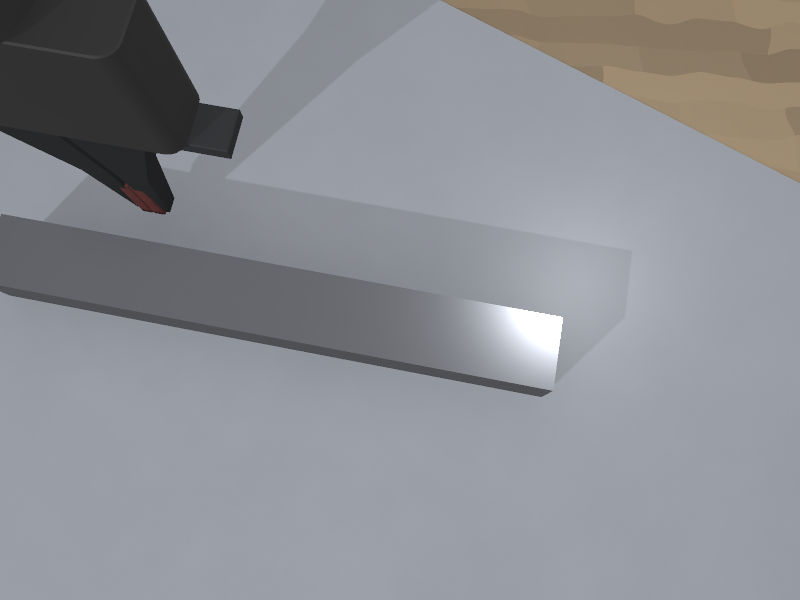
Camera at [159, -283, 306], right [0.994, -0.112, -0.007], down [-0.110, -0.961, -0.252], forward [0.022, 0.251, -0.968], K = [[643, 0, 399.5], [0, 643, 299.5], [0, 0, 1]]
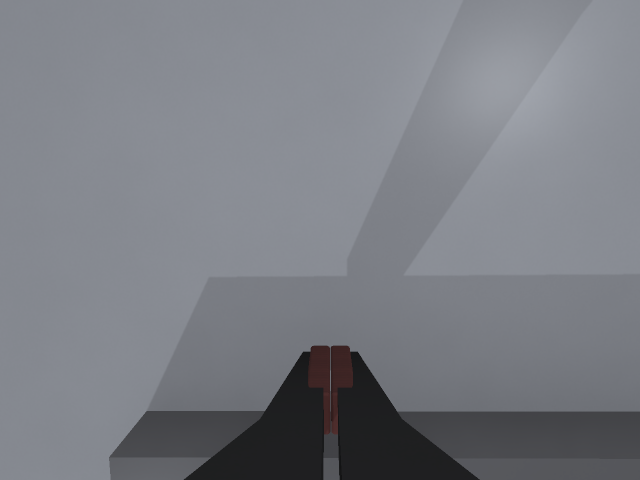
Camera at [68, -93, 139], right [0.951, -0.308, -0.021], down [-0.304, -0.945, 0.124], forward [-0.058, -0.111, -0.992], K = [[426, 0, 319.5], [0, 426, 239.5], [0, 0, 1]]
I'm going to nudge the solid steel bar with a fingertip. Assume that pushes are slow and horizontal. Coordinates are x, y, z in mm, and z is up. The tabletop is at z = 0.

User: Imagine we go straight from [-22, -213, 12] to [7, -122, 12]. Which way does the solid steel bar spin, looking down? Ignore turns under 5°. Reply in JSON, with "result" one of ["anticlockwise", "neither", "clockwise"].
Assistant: {"result": "clockwise"}
